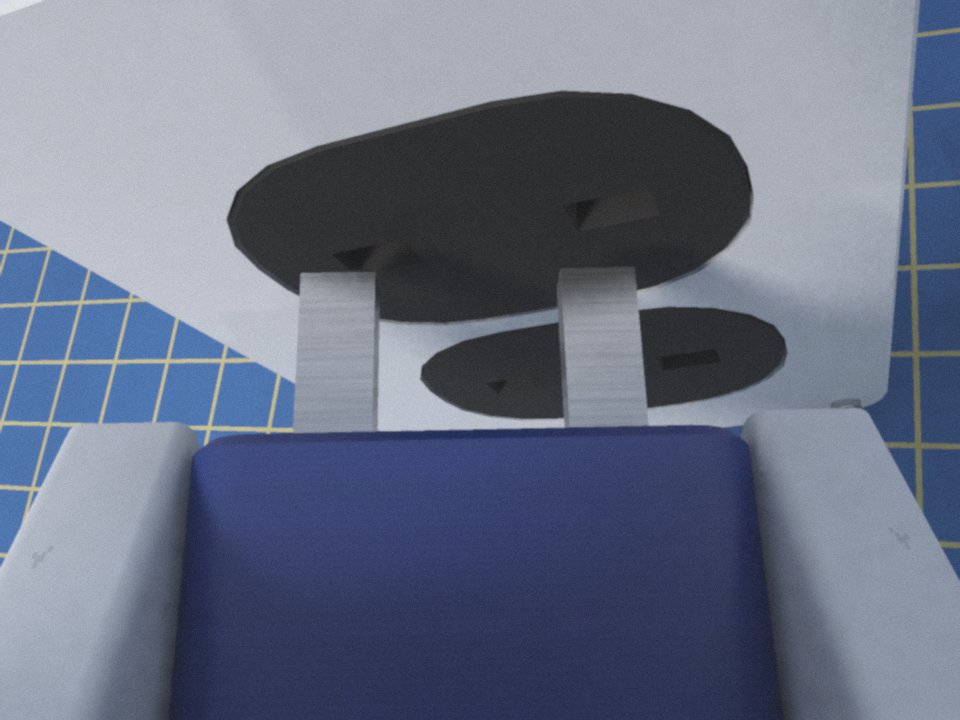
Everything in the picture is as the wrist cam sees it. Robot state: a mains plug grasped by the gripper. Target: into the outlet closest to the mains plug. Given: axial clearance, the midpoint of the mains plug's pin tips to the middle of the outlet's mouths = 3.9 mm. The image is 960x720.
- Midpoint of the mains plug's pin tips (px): [468, 274]
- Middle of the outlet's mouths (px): [490, 235]
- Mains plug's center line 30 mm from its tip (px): [475, 632]
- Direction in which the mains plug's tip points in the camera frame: [-0.02, -0.94, 0.35]
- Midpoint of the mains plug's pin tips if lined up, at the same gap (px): [491, 275]
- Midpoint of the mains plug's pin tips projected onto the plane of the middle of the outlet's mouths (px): [467, 235]
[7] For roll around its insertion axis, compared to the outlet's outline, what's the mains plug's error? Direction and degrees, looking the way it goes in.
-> Clockwise 21°
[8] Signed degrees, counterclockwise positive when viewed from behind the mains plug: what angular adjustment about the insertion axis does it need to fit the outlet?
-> +21
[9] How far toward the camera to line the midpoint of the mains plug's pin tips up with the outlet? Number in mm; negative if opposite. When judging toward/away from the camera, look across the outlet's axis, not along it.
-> 0
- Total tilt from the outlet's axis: 0 degrees
